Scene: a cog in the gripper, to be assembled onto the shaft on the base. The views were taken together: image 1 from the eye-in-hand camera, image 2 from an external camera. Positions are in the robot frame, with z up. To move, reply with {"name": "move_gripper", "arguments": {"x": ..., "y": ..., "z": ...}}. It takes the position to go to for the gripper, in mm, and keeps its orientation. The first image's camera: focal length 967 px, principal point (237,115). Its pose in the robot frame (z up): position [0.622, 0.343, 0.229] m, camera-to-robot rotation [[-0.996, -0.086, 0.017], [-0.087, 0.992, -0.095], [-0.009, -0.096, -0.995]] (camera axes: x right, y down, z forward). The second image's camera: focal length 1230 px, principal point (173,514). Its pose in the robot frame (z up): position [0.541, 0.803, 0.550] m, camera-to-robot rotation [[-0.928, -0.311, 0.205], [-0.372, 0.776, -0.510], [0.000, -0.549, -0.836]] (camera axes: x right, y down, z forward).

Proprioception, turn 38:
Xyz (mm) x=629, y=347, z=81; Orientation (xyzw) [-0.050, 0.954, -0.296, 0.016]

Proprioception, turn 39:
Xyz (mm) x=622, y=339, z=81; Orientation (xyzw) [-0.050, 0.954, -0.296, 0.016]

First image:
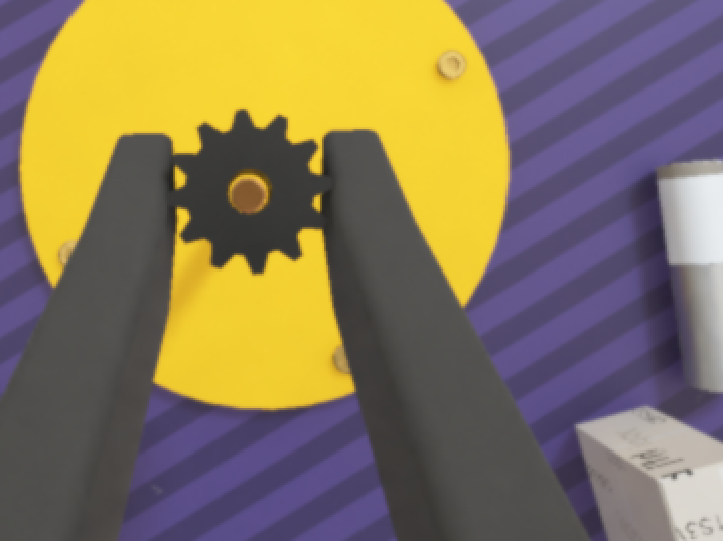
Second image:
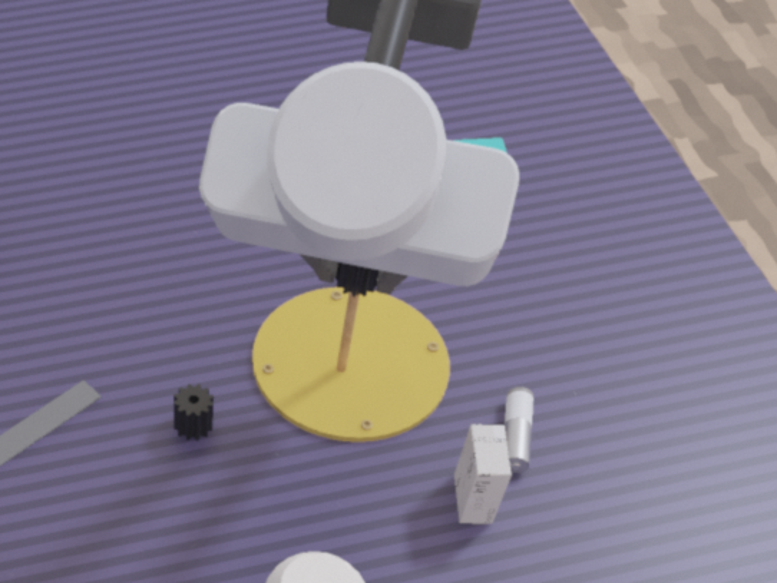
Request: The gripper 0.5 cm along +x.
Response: {"name": "move_gripper", "arguments": {"x": 627, "y": 339, "z": 81}}

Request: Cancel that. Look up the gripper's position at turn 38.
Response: x=629, y=347, z=81

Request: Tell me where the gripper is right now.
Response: x=622, y=339, z=81

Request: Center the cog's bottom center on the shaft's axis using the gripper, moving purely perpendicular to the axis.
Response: {"name": "move_gripper", "arguments": {"x": 622, "y": 339, "z": 81}}
